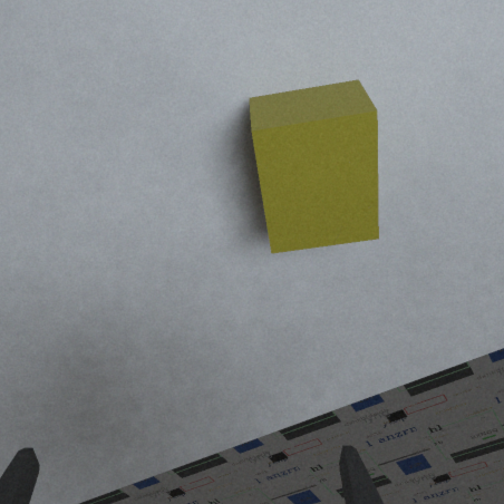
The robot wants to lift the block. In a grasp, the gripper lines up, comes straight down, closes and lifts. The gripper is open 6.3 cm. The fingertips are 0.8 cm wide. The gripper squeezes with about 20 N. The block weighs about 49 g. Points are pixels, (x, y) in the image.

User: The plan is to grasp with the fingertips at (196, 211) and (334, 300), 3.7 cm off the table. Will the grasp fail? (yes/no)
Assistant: yes
